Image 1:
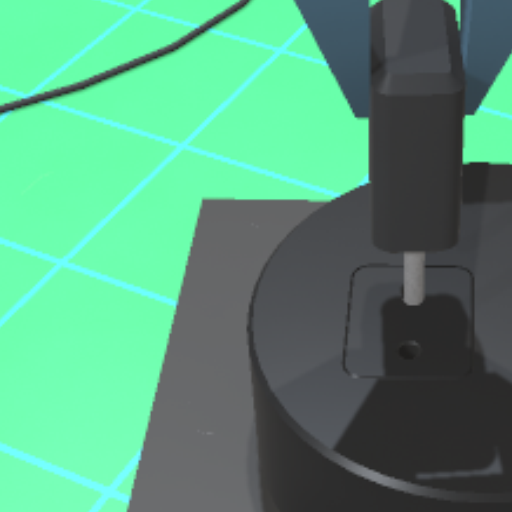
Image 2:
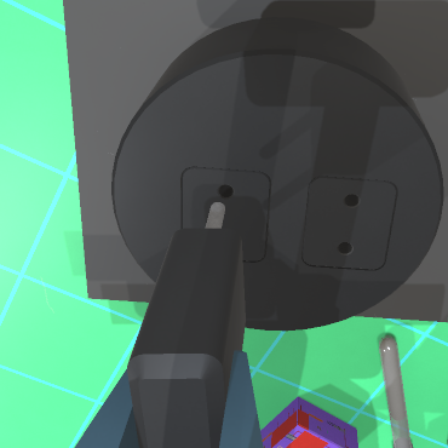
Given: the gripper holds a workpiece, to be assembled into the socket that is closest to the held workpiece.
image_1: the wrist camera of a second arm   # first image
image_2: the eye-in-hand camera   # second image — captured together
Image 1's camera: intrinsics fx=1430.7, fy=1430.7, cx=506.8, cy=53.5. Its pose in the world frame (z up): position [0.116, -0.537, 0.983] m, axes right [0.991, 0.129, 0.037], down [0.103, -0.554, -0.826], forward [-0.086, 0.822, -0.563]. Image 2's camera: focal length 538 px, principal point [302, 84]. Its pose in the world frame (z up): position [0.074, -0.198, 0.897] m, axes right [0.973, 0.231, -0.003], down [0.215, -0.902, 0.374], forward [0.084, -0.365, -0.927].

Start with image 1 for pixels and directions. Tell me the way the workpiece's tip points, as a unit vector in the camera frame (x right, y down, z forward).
[-0.05, 0.84, 0.55]

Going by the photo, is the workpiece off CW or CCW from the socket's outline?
It's off 5° CCW.

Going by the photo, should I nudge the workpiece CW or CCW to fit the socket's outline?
Nudge it 5° CW.

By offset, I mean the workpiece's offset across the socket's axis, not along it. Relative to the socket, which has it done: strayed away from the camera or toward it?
away

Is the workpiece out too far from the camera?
Yes

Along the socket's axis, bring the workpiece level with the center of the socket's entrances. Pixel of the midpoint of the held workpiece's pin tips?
[411, 311]

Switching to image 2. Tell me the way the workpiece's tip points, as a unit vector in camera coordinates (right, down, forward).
[-0.01, -0.36, 0.93]

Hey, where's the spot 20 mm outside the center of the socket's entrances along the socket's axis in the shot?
[215, 257]

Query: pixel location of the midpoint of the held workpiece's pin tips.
[220, 234]

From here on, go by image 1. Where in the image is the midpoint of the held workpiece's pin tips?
[411, 271]

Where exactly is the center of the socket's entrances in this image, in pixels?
[410, 319]

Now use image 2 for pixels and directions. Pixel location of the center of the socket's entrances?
[225, 216]

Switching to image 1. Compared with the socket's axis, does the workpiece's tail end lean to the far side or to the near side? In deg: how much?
1 degree to the far side

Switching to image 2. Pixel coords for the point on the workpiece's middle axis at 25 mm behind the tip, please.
[207, 293]

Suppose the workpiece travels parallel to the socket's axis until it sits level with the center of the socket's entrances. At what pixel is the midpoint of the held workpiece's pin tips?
[225, 209]

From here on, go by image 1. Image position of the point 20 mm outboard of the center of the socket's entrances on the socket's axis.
[410, 253]

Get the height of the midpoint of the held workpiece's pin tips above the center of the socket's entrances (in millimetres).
12.4

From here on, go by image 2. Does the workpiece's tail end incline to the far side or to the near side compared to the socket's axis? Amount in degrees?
1 degree to the near side

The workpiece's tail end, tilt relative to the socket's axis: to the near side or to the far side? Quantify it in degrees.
1 degree to the near side
